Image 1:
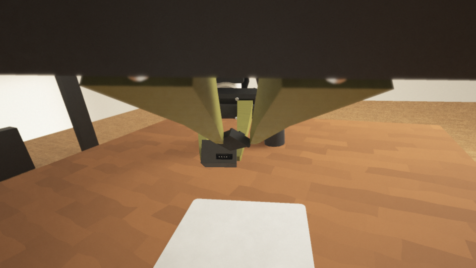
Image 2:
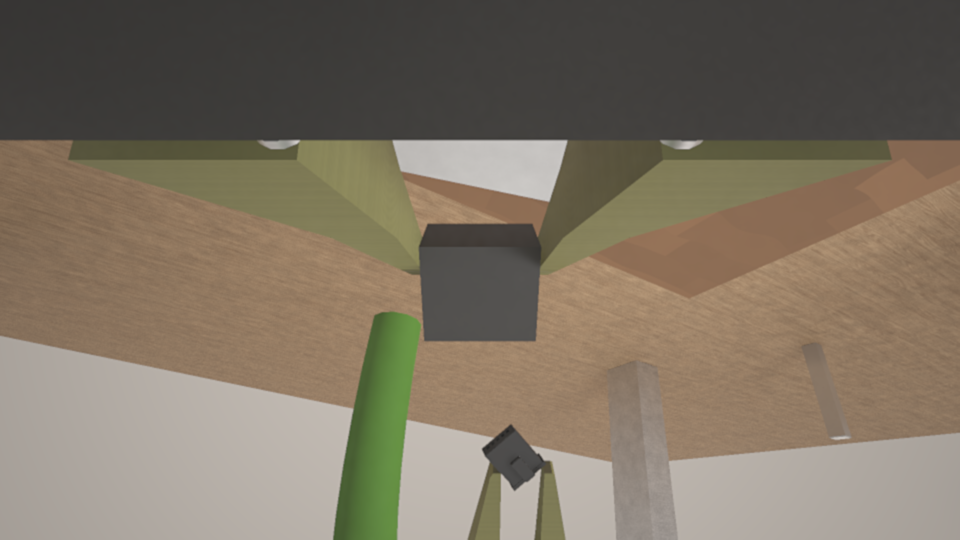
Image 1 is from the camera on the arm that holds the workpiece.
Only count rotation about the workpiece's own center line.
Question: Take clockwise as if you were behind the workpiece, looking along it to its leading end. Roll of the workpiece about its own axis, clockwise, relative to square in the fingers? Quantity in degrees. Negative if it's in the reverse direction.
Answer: 20
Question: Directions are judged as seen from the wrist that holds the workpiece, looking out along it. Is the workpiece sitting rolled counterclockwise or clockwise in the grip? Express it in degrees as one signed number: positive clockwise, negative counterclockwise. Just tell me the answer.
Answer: 20
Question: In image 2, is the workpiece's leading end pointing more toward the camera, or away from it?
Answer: Toward
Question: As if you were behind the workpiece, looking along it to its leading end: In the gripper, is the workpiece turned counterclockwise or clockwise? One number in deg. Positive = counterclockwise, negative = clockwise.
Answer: -20
